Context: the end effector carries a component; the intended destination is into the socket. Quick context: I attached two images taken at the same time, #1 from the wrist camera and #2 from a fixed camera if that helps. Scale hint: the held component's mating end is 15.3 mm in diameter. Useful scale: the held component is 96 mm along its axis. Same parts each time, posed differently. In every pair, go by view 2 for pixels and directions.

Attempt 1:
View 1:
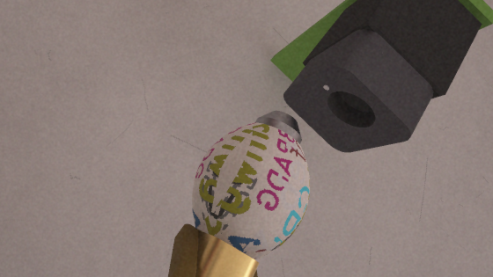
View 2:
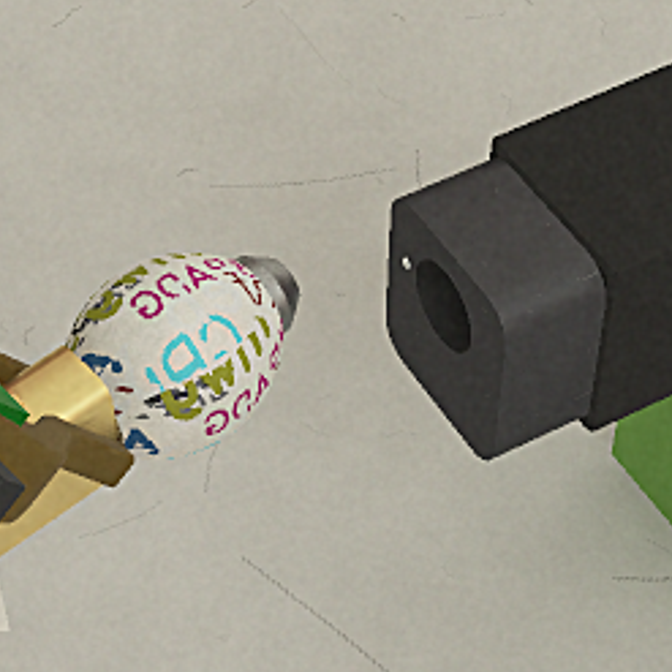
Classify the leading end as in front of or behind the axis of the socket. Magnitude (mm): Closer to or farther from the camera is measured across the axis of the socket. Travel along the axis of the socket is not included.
Behind, 9 mm

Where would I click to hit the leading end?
(283, 280)

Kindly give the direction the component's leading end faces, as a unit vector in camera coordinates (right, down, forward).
[0.78, -0.50, 0.38]

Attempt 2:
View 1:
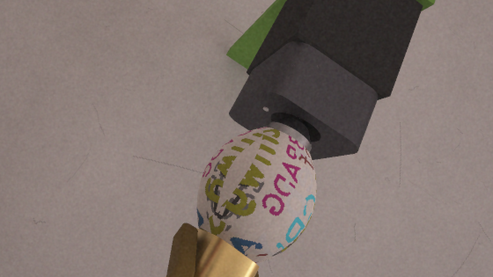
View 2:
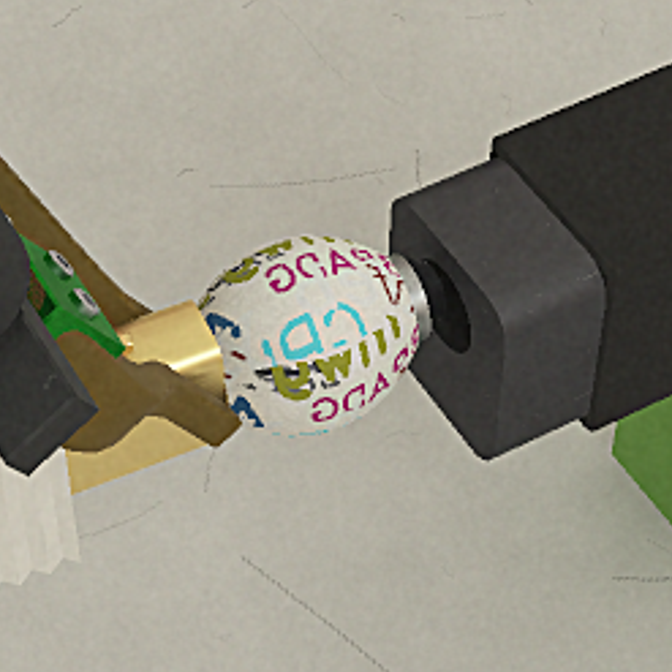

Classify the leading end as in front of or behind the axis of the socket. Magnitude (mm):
In front, 2 mm

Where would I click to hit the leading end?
(434, 287)

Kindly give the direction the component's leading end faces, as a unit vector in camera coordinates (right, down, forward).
[0.92, -0.31, 0.22]

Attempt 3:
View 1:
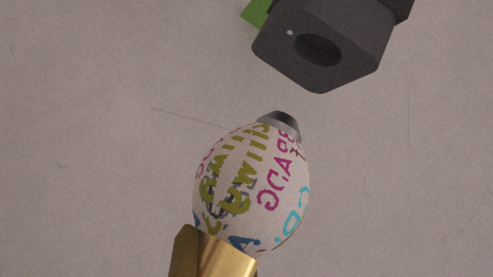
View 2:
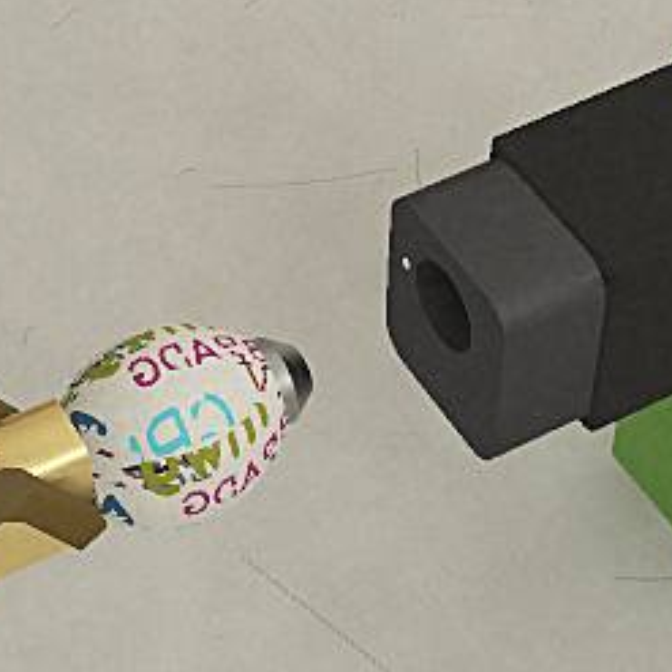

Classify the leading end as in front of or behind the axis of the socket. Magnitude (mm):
0 mm

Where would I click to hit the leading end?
(299, 369)

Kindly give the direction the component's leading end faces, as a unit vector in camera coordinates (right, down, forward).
[0.89, -0.36, 0.29]

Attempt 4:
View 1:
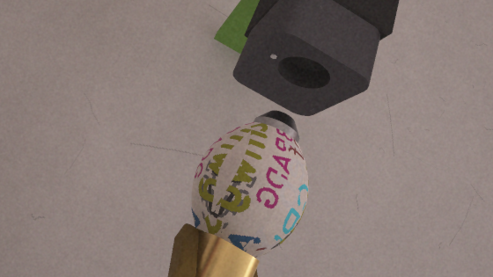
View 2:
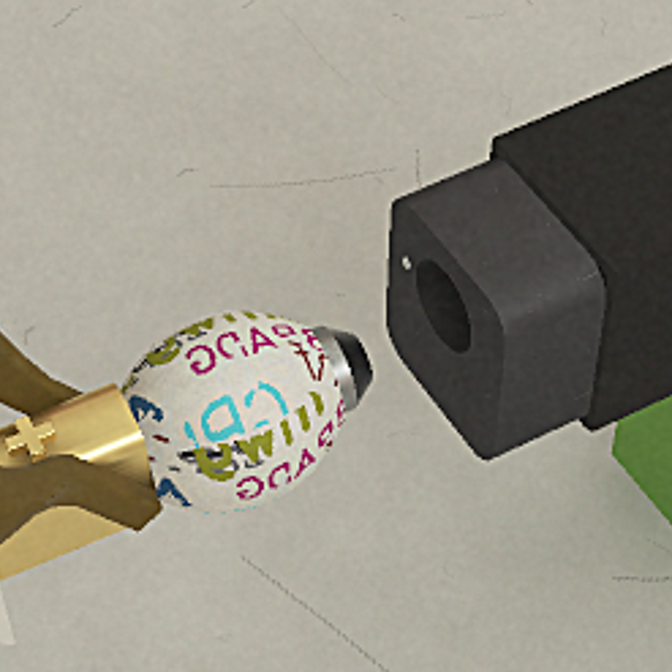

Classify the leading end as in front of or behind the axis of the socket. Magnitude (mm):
Behind, 4 mm

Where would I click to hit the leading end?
(360, 357)

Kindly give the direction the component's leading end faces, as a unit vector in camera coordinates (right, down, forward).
[0.92, -0.35, 0.19]

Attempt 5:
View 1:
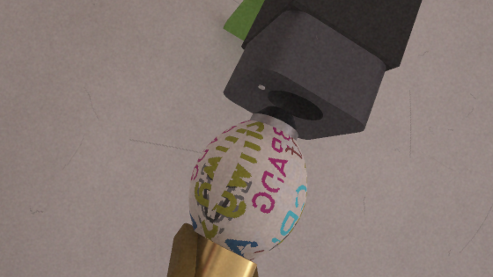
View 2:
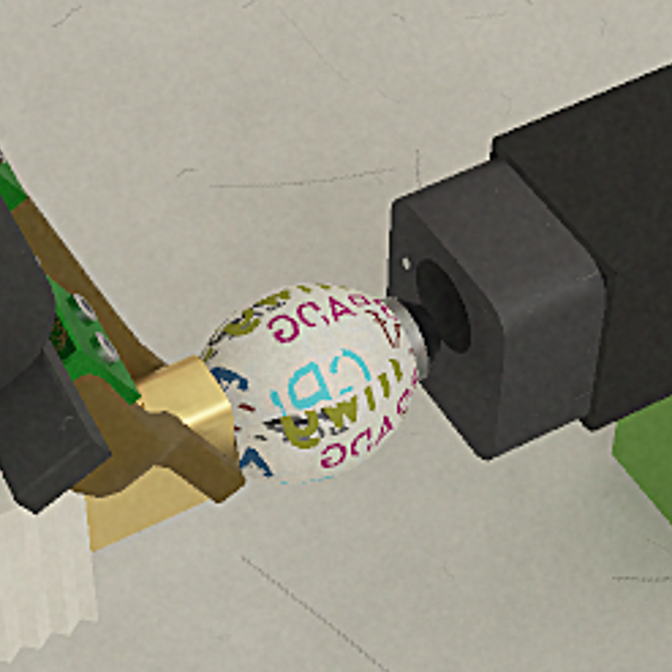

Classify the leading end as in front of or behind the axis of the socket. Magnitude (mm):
Behind, 5 mm

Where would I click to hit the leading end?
(427, 328)

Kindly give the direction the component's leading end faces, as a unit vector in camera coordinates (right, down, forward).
[0.89, -0.36, 0.29]

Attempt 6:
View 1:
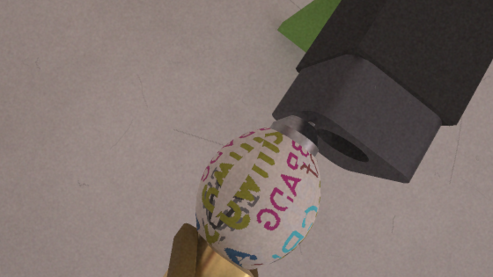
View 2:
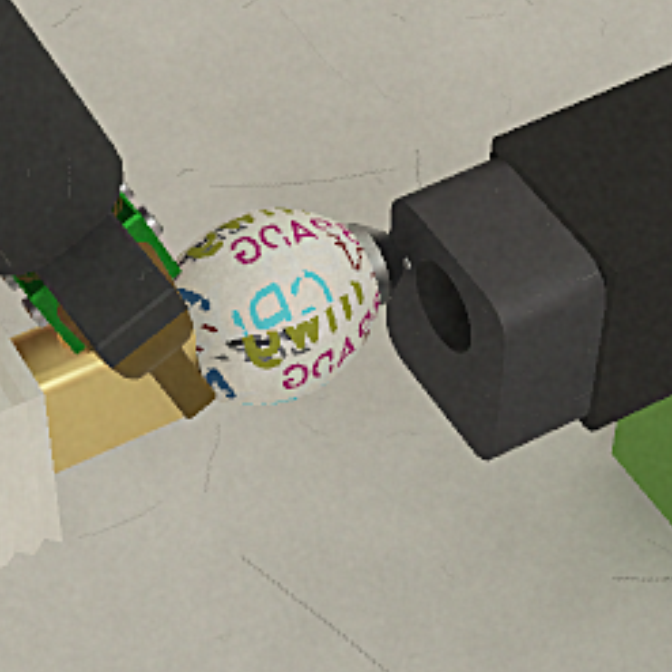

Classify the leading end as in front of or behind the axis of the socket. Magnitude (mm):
Behind, 7 mm

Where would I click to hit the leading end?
(390, 253)

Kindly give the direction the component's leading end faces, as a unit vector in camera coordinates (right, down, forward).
[0.89, -0.36, 0.29]
